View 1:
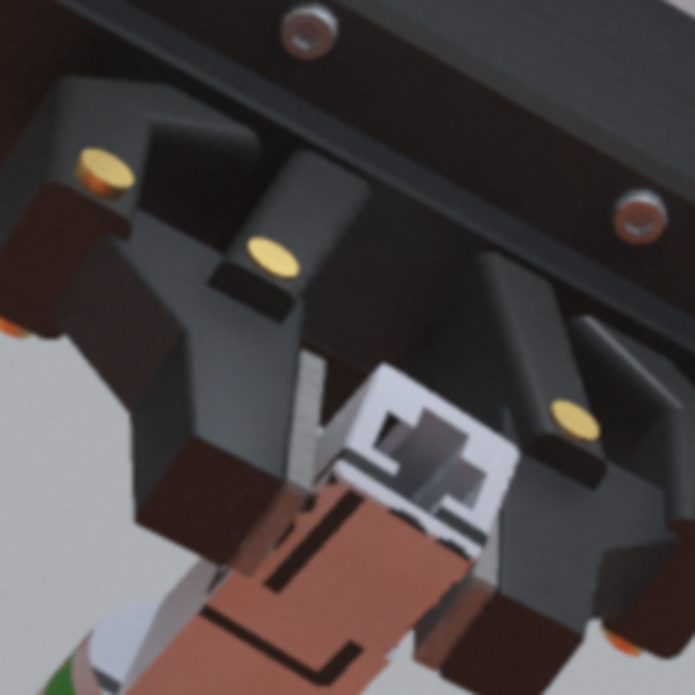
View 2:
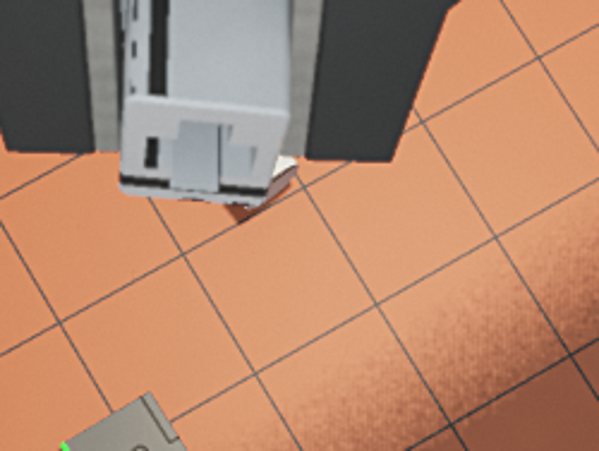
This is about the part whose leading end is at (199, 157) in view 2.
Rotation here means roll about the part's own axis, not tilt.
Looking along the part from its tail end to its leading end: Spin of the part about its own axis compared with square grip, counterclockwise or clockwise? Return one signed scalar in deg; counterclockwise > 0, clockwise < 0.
6
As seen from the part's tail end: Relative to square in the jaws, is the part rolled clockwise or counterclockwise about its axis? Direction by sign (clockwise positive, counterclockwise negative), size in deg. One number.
-6
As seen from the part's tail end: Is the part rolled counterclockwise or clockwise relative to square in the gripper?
Counterclockwise
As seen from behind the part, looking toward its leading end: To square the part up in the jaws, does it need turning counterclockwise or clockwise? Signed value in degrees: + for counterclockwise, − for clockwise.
-6
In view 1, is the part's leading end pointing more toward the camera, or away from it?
Toward
